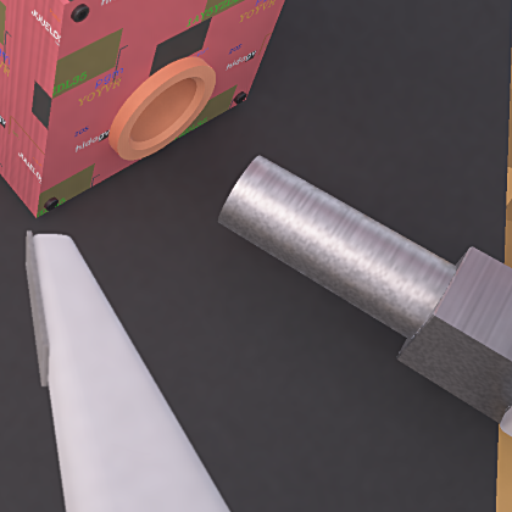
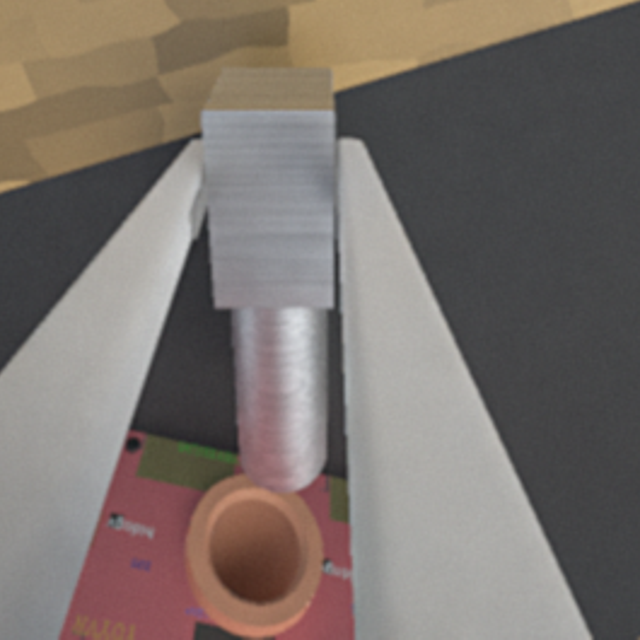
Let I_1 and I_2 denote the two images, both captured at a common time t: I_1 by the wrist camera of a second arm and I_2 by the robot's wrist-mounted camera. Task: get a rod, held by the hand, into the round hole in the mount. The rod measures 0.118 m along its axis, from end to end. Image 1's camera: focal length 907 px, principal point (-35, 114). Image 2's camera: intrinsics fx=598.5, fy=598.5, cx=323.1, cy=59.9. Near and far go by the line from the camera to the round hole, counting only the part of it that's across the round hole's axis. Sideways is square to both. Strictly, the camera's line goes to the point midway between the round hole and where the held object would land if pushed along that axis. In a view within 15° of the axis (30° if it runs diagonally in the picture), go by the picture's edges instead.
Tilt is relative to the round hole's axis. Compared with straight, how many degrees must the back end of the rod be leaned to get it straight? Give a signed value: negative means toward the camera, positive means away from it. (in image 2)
+6°

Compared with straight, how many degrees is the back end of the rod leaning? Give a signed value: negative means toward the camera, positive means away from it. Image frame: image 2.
-6°

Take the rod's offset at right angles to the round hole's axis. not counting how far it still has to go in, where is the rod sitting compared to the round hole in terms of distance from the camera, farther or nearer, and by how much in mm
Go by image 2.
farther, 3 mm

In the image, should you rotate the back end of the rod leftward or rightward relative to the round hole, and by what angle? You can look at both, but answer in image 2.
Rightward, 16°

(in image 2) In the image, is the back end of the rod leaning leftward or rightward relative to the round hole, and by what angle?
Leftward, 16°
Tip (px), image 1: (239, 189)
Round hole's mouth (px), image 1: (167, 114)
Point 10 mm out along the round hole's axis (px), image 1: (186, 133)
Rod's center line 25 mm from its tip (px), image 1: (309, 230)
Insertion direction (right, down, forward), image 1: [-0.54, -0.66, 0.52]
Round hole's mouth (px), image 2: (257, 542)
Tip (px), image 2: (283, 449)
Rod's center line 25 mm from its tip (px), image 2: (281, 385)
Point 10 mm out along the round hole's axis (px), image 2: (265, 520)
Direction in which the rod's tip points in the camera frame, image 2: [0.00, 0.95, 0.32]
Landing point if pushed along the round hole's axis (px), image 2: (252, 528)
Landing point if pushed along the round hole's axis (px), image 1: (169, 118)

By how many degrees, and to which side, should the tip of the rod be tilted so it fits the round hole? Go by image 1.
15° to the right

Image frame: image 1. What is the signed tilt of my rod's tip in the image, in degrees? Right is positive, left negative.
-15°
